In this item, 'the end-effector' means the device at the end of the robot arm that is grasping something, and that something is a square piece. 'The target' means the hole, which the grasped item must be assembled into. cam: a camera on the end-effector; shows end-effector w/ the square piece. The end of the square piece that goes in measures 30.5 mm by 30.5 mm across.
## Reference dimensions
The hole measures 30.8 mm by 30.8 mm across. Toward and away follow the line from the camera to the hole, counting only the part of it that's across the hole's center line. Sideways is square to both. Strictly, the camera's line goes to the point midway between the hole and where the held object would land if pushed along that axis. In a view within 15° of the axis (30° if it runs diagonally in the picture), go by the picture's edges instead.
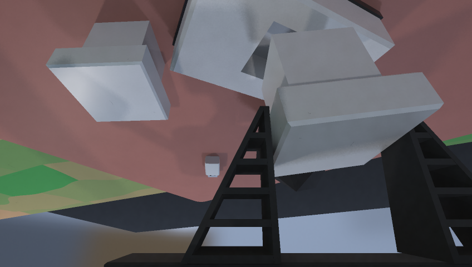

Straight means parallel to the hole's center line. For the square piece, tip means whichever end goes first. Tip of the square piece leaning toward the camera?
Yes
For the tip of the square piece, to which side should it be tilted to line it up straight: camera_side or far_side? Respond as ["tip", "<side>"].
["tip", "far_side"]
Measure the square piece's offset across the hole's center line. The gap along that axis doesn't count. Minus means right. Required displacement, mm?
8 mm
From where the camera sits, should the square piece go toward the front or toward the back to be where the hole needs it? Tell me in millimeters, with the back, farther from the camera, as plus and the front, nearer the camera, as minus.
+9 mm
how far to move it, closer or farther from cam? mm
farther, 9 mm
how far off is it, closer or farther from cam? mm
closer, 9 mm
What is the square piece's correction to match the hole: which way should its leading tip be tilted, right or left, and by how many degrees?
Right, 6 degrees
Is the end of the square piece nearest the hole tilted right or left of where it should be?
left
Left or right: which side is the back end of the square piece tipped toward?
Right
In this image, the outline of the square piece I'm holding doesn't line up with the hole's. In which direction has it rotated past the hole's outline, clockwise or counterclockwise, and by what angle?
Counterclockwise, 25°.
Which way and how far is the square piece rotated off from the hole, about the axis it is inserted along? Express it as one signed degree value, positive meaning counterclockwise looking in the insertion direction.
+25°
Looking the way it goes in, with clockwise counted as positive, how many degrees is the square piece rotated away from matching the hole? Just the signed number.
-25
